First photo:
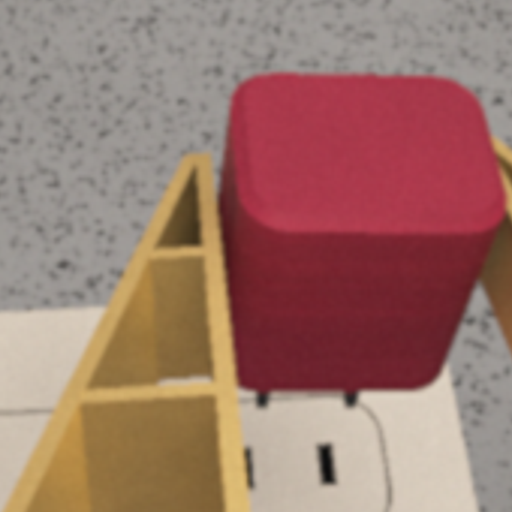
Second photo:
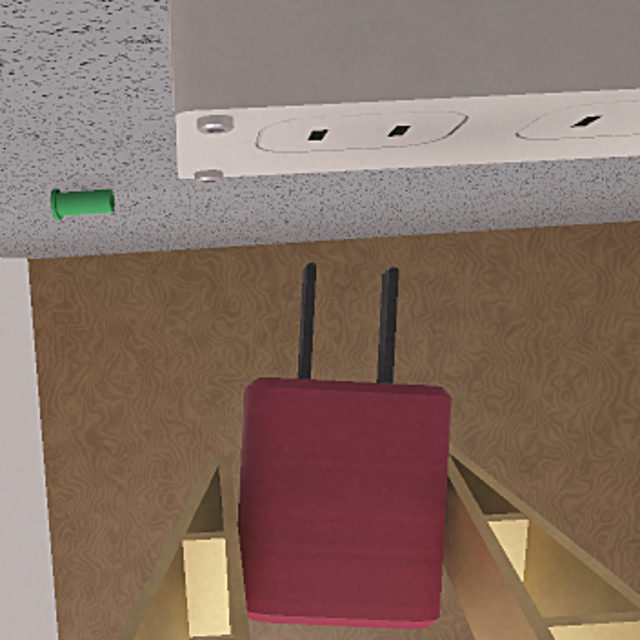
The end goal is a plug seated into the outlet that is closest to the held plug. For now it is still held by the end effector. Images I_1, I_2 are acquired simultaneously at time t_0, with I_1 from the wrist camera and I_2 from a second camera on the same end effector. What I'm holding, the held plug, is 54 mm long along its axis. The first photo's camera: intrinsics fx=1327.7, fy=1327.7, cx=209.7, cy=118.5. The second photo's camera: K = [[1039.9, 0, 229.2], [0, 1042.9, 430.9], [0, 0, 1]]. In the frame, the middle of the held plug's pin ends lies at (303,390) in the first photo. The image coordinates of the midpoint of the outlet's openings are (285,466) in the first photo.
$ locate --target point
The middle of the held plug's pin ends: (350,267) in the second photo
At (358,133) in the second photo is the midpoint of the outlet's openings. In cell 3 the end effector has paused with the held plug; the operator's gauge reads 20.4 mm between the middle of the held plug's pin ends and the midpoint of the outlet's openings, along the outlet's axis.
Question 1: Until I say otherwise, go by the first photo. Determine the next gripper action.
Swing the plug's rear end 7 deg left, pivoting on its tip. Move the plug 2.2 mm left. Then slide it straight in.

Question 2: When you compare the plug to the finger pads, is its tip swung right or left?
Left

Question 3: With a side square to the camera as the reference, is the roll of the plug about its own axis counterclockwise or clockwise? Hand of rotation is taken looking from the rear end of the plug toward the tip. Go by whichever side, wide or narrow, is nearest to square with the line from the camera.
Counterclockwise

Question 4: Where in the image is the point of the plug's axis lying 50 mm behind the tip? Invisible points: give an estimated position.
(362,163)

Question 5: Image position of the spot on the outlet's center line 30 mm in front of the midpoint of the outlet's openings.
(289,353)

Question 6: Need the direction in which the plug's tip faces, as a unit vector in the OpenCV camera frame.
[-0.09, 0.68, 0.73]

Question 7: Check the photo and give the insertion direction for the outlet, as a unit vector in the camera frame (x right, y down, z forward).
[0.03, 0.71, 0.71]

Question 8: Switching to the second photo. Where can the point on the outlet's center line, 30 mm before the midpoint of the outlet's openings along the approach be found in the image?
(367,328)

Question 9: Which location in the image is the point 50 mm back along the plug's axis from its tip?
(333,586)

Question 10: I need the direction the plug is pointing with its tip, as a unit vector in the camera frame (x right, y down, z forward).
[0.05, -1.00, -0.02]

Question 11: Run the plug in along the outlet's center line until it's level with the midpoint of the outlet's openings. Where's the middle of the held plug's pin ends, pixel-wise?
(343,134)

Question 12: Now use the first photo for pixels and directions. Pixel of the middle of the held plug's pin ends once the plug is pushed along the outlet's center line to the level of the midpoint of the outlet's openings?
(300,464)
